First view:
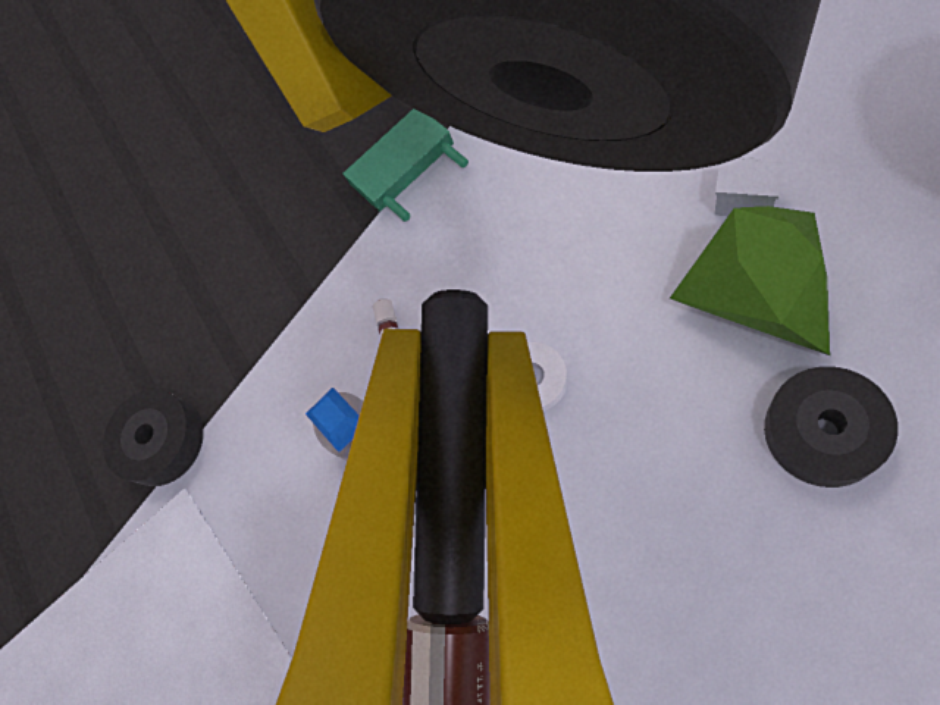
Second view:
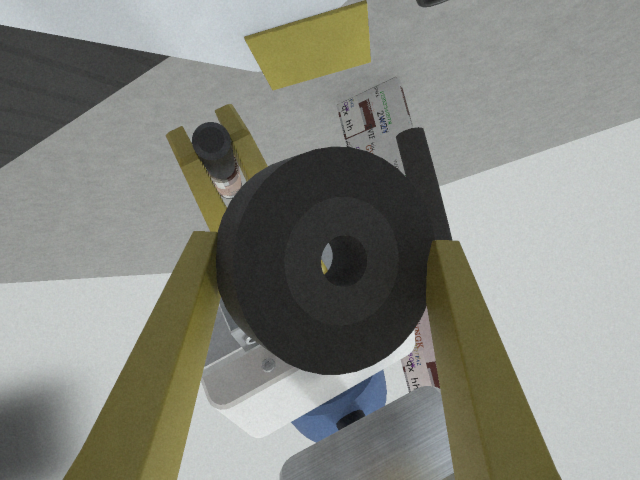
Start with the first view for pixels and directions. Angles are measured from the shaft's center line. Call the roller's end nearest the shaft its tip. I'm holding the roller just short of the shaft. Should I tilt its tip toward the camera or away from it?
Toward the camera.
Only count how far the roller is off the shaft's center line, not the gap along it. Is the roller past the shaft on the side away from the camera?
No
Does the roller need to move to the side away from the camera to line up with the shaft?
Yes
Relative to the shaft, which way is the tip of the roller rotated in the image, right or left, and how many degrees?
Left, 14.8 degrees
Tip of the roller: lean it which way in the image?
Right
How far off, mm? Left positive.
-8 mm
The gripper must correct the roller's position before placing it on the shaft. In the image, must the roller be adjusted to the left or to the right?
To the left
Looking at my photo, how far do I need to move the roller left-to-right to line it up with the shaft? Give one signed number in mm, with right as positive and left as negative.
-8 mm
